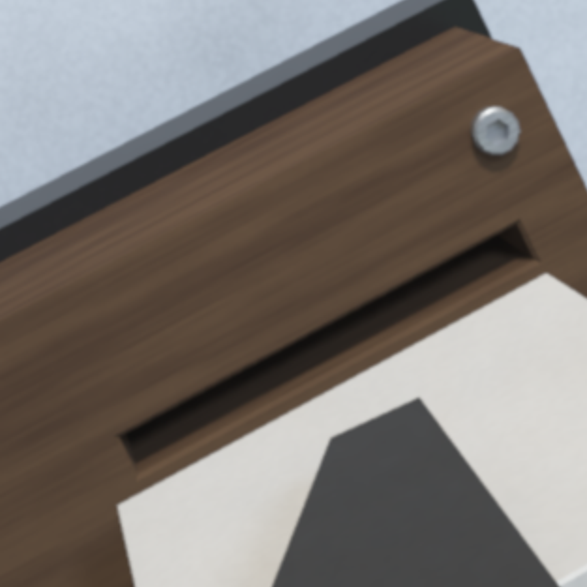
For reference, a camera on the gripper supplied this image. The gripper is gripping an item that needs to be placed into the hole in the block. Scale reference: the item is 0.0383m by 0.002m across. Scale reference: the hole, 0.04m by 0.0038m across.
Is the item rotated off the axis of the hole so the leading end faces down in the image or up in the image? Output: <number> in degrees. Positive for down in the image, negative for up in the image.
+1.4
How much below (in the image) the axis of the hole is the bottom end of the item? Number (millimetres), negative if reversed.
-0.7
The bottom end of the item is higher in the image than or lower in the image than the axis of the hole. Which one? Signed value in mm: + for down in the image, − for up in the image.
-0.7
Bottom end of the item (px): [340, 398]
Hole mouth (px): [330, 348]
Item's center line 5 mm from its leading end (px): [354, 416]
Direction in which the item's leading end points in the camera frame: [-0.12, 0.00, 0.99]
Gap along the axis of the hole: 16.5 mm
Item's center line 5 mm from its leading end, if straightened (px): [354, 418]
